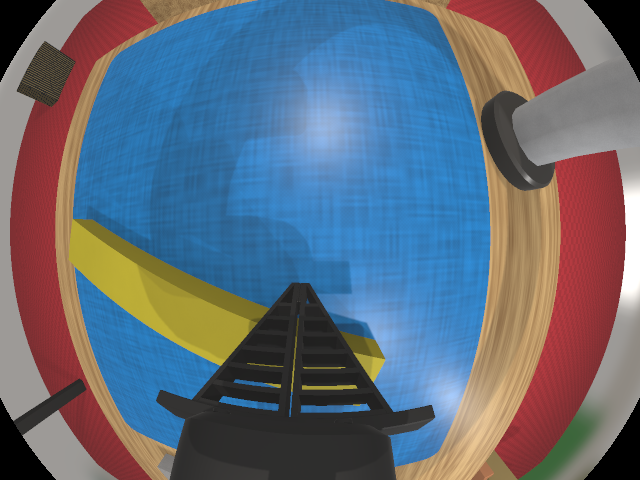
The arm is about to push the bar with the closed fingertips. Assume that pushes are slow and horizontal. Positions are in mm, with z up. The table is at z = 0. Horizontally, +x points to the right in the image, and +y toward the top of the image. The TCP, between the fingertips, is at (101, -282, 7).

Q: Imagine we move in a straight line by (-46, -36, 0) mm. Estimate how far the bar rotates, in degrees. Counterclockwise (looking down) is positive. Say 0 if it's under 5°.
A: -20

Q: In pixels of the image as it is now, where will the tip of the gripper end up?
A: (231, 339)

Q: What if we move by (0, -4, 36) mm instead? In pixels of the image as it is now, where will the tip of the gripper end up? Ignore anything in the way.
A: (294, 318)

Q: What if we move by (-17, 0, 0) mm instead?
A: (272, 288)

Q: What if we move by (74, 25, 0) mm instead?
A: (422, 246)

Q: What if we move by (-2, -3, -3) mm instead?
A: (297, 292)
